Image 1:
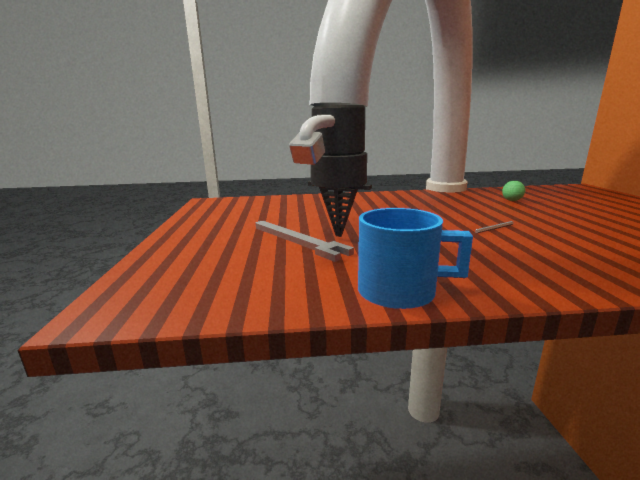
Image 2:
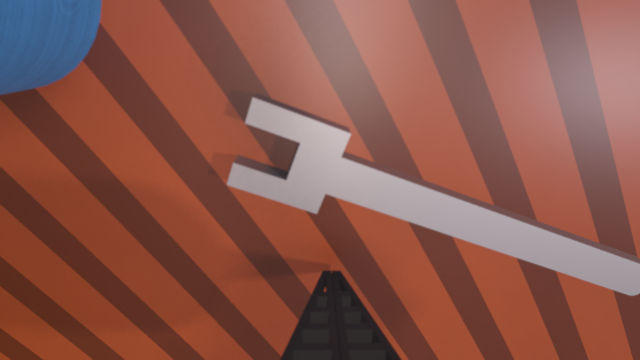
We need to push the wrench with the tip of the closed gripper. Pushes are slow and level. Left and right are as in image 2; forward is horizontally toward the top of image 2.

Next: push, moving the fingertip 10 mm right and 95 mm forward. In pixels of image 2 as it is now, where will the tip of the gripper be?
[365, 44]

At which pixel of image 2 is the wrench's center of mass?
[443, 210]

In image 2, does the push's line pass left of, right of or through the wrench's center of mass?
Left of it

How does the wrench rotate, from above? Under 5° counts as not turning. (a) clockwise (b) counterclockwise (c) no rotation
a

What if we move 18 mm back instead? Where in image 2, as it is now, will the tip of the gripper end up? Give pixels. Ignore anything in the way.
[331, 305]
